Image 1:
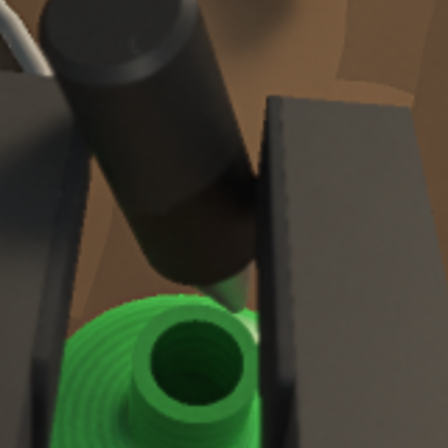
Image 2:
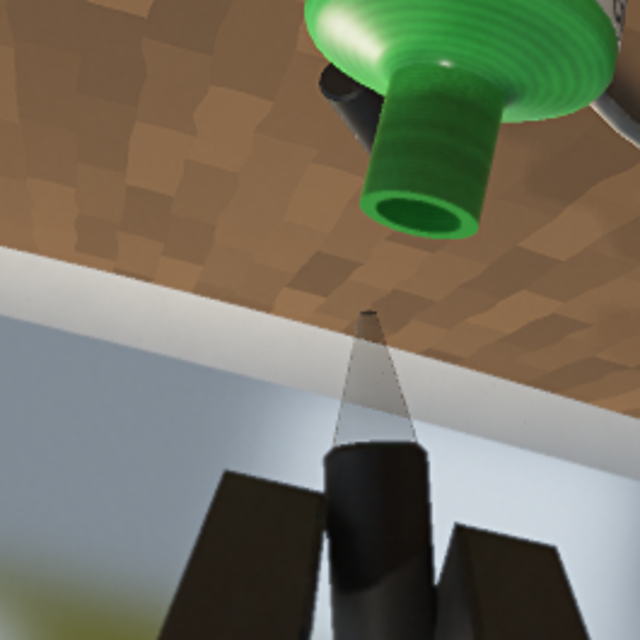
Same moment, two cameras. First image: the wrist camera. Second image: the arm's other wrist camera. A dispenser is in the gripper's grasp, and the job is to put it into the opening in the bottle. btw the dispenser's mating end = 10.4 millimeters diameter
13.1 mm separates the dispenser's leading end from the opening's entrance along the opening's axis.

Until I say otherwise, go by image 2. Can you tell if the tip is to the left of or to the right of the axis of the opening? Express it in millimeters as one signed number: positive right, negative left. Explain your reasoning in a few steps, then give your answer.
Tip at (368, 312), opening at (418, 216)
Gap along the axis ≈ 13.1 mm
Pushed straight in, it lands at (391, 213)
Its miss has a component of 27.3 px left
Scale that way ≈ 8.15 px/mm
Offset = 27.3 / 8.15 = 3.3 mm
Final answer: -3.3

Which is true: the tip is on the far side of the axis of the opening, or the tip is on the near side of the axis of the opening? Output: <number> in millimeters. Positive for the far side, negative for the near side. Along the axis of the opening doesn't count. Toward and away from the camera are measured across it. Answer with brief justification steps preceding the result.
Image 2: tip at (368, 312), opening at (418, 216)
Image 1: tip at (236, 304), opening at (196, 362)
Let g be the gap along the axis, d the offset away from image 2's camera, and s the offset to the right in image 2
s ≈ -3.3 mm
In image 2 it looks 12.8 mm out along the axis: 0.94 g + 0.34 d = 12.8
In image 1 it looks 6.8 mm out along the axis: 0.39 g + 0.91 d - 0.14 s = 6.8
Solving: g = 13.1 mm, d = 1.3 mm
Final answer: 1.3

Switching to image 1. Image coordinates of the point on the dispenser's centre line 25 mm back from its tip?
(187, 188)

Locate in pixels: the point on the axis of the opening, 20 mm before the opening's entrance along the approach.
(209, 287)

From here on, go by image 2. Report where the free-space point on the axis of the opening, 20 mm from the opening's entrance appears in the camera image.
(383, 370)

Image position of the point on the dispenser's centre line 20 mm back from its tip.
(376, 477)

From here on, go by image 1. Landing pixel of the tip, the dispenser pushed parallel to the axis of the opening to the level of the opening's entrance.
(226, 352)

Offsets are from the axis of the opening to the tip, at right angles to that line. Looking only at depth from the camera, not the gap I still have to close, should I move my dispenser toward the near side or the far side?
Toward the near side.

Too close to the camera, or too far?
Too far.

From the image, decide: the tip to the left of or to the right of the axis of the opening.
Right
